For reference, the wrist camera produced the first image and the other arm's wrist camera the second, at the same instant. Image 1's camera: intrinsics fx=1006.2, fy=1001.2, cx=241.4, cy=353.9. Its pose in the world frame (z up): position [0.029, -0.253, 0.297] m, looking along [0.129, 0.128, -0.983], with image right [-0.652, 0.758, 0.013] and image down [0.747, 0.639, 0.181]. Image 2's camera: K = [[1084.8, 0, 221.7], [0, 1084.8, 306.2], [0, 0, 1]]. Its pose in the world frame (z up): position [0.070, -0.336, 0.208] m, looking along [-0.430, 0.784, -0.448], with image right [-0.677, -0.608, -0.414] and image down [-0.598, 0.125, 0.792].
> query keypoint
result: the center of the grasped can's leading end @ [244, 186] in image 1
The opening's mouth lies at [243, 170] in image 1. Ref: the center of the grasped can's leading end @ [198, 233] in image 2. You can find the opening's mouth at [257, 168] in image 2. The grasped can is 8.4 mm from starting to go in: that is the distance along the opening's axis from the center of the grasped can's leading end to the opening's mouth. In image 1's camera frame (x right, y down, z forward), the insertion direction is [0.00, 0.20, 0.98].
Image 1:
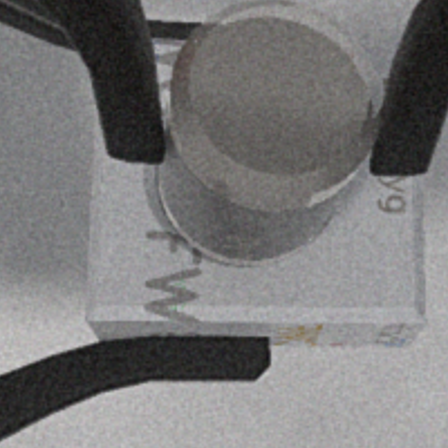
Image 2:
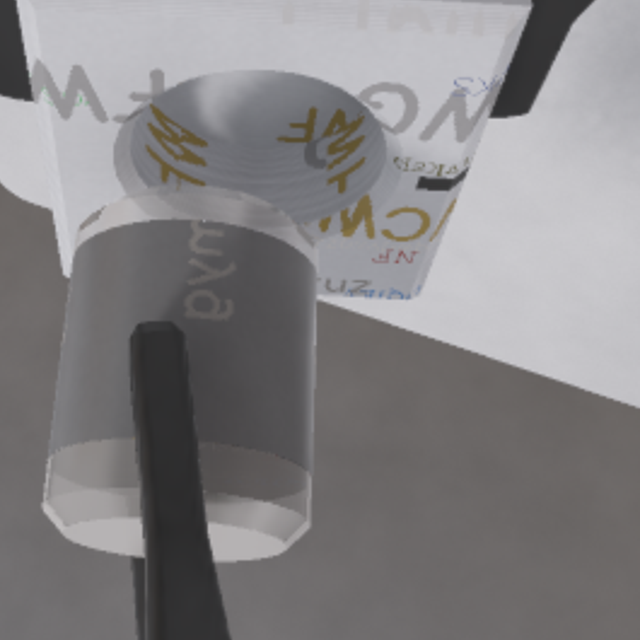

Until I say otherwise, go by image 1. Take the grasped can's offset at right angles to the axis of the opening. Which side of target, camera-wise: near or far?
Near.
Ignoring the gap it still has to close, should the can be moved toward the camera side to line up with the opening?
No
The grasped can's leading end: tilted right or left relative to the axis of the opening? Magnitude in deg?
7° left
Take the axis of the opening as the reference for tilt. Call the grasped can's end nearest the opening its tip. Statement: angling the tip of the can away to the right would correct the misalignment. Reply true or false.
true
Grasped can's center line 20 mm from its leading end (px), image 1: [265, 128]
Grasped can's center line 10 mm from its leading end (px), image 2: [191, 326]
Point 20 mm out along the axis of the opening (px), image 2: [251, 338]
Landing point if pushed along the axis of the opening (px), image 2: [202, 166]
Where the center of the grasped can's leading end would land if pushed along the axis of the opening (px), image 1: [244, 207]
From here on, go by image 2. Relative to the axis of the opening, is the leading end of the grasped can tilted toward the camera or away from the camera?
Toward
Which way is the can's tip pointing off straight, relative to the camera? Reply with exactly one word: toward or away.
toward
